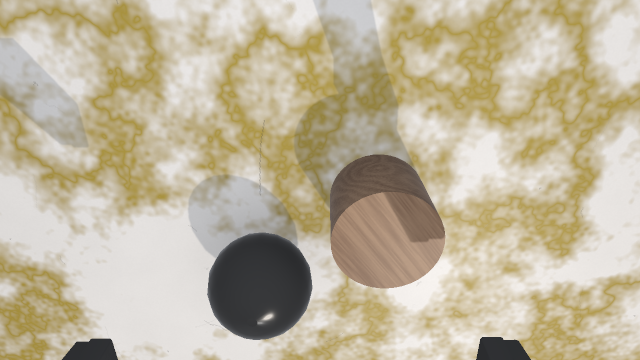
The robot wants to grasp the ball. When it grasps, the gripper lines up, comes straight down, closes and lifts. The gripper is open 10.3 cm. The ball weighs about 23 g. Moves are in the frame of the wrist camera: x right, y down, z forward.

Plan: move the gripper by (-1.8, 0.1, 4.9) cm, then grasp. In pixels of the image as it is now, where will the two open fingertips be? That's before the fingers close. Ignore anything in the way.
(134, 309) and (384, 308)

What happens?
It's held firmly, and lifts cleanly.

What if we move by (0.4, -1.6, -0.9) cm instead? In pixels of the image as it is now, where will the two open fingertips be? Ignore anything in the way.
(117, 313) and (504, 311)

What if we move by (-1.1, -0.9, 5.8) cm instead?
(159, 279) and (398, 277)

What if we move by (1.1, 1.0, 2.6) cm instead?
(187, 354) and (479, 354)
